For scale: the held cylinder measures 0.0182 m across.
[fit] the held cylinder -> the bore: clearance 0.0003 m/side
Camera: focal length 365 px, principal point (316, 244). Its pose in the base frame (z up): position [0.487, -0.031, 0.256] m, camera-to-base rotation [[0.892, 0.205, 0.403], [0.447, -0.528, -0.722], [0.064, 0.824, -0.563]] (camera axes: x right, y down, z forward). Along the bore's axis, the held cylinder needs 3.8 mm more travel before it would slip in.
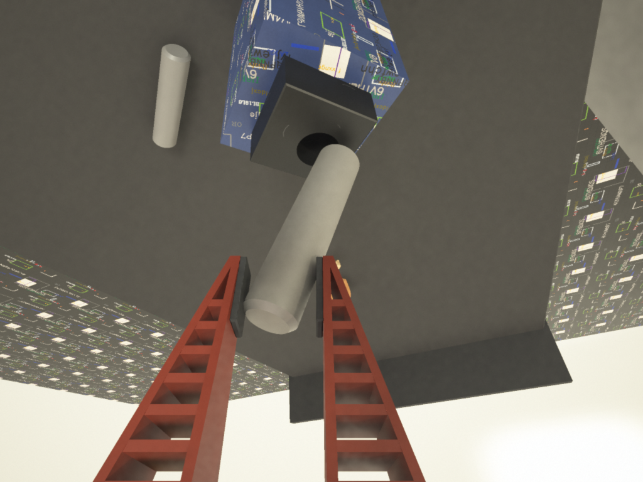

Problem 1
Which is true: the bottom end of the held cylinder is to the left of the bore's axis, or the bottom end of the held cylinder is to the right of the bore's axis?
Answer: Right
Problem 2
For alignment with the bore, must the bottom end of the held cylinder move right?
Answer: No
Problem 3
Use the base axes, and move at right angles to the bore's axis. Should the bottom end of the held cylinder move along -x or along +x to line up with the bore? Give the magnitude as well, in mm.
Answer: 9 mm -x
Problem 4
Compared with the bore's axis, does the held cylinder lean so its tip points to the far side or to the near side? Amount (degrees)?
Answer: 7° to the far side
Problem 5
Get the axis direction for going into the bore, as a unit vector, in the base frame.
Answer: [0.00, 0.00, -1.00]
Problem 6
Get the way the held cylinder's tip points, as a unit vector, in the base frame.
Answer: [0.36, 0.10, -0.93]
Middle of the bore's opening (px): (318, 150)
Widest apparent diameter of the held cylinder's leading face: 33 px
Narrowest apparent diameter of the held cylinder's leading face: 26 px
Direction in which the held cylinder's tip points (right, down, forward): [0.31, -0.74, 0.59]
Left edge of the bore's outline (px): (296, 153)
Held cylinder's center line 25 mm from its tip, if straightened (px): (346, 203)
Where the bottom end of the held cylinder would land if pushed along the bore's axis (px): (339, 153)
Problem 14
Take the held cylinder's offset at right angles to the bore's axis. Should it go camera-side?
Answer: Yes.
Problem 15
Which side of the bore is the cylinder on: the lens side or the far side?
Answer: the far side
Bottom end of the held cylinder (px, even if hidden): (340, 159)
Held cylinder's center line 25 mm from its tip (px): (322, 198)
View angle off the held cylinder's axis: 40°
